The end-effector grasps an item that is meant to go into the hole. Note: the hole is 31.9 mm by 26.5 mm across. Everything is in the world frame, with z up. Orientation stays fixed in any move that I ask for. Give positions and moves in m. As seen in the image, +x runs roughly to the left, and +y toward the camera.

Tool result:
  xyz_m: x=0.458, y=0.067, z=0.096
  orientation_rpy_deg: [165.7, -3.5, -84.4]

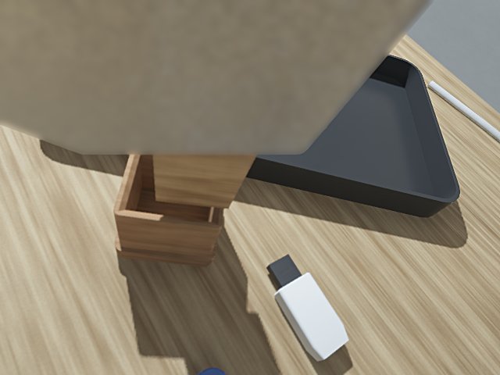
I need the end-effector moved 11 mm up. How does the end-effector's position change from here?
x=0.000, y=0.000, z=0.011
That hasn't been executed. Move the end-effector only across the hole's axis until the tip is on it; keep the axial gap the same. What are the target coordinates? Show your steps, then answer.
Now at x=0.458, y=0.067, z=0.096
Move by x=0.007, y=0.000, z=0.000
x: 0.458 + 0.007 = 0.465
y: 0.067 + 0.000 = 0.067
z: 0.096 + 0.000 = 0.096
Answer: x=0.465, y=0.067, z=0.096
